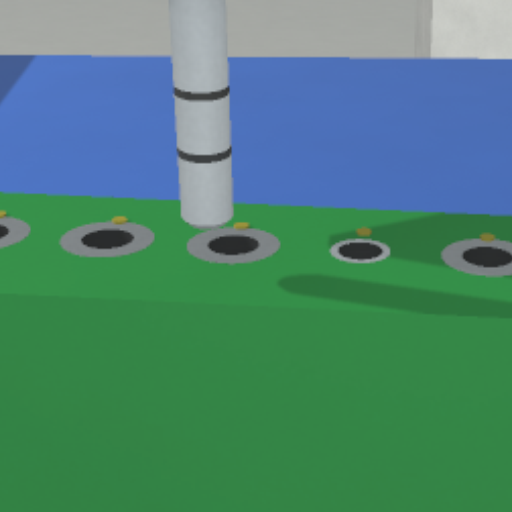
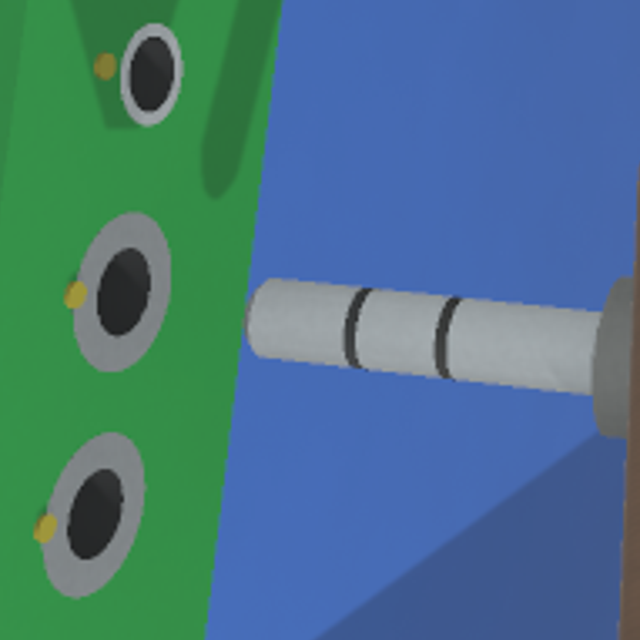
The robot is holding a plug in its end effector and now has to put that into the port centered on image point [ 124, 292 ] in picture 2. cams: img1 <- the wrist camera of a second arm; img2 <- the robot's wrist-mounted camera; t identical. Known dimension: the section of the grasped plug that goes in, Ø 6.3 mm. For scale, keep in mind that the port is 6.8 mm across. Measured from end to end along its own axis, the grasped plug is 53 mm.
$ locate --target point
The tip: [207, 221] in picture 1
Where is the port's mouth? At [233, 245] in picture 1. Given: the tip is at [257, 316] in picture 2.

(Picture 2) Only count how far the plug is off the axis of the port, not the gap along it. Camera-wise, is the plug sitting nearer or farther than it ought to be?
farther

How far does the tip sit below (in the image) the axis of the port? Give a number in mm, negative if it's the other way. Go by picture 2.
1

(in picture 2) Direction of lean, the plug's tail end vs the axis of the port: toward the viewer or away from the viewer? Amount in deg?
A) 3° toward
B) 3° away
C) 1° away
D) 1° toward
B
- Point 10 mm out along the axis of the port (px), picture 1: [230, 172]
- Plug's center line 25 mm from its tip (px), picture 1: [198, 19]
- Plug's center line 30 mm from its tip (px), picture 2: [615, 355]
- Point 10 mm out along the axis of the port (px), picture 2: [239, 306]
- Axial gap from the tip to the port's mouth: 7 mm
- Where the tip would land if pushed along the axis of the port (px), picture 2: [185, 306]
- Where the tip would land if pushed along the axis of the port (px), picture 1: [210, 270]
